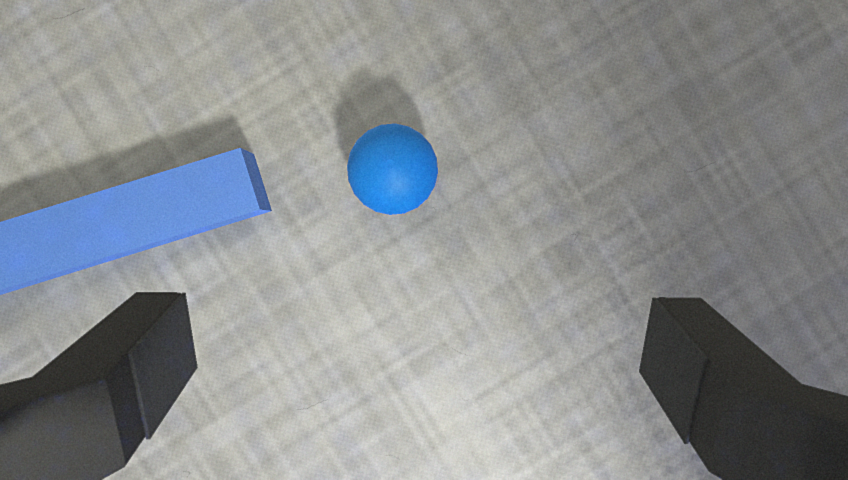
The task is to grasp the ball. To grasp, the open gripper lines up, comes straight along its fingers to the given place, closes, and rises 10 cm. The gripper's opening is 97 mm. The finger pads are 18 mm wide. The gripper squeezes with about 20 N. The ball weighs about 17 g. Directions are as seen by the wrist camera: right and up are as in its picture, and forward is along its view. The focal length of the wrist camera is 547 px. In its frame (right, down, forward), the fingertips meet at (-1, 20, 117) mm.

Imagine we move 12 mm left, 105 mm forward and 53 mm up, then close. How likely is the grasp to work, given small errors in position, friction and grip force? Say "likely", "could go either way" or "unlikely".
likely

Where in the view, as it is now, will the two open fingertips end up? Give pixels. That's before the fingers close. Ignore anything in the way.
(272, 157) and (511, 160)

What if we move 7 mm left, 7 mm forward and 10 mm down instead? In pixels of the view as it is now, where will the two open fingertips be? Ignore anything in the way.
(173, 370) and (600, 374)

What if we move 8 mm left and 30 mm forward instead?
(211, 310) and (570, 314)

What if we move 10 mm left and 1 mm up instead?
(146, 324) and (599, 328)

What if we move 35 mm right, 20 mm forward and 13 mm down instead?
(365, 371) and (750, 374)

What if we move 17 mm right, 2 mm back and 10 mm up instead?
(267, 284) and (726, 289)

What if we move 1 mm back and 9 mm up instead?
(190, 290) and (646, 294)

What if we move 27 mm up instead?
(192, 205) and (645, 210)

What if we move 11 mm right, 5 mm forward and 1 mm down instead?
(249, 329) and (684, 334)
